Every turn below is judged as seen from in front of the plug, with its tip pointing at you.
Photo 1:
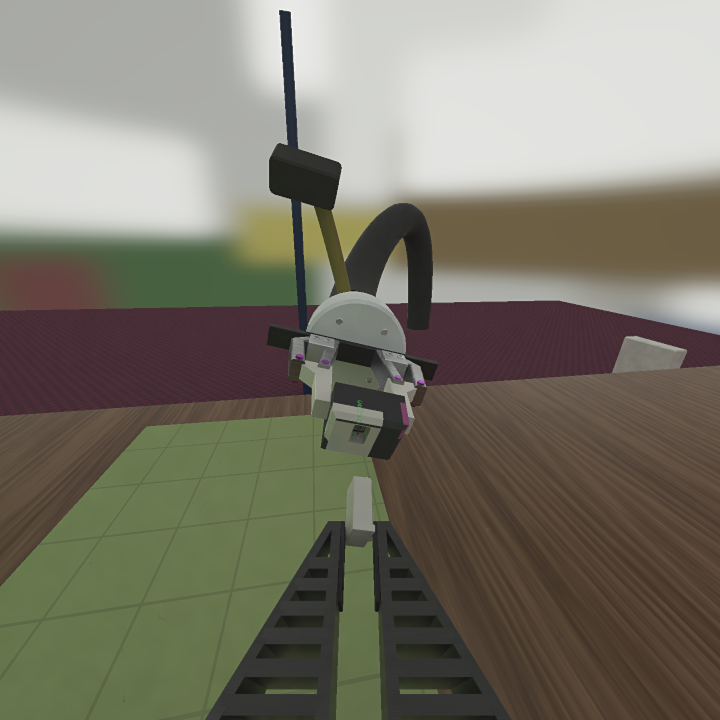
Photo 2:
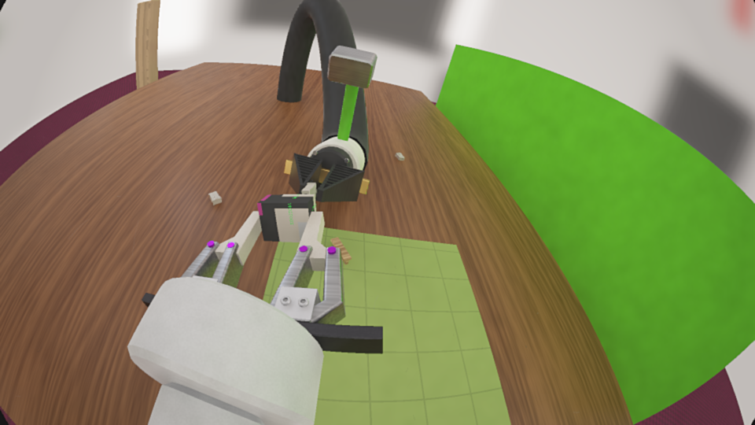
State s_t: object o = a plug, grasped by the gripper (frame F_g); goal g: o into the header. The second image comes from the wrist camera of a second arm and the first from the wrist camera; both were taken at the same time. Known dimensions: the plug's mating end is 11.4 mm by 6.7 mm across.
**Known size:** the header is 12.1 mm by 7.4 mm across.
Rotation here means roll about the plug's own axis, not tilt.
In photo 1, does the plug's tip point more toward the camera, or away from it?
away
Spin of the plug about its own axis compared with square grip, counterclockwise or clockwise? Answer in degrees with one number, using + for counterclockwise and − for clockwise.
15
